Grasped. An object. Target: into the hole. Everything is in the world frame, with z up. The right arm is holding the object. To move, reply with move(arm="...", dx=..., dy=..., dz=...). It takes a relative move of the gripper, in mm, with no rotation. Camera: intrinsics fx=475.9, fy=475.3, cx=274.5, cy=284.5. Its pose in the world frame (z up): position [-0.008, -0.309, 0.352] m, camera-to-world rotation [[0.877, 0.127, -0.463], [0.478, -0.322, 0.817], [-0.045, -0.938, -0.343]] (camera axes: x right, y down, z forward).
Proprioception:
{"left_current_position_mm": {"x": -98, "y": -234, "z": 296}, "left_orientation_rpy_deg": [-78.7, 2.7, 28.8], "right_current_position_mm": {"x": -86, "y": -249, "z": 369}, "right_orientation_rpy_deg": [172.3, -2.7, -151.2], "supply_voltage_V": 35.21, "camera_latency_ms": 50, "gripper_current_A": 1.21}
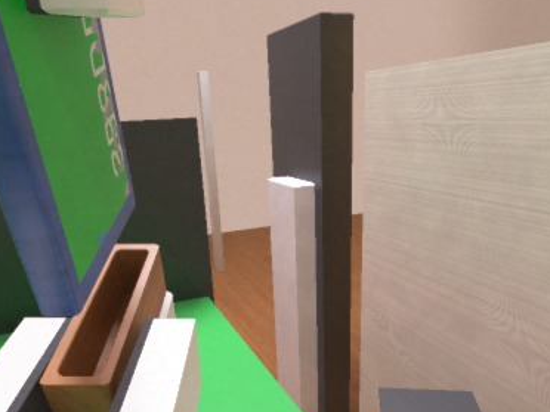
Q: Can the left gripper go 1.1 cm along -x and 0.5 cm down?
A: move(arm="left", dx=-11, dy=0, dz=-5)
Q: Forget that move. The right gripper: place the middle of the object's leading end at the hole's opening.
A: move(arm="right", dx=-3, dy=3, dz=-14)
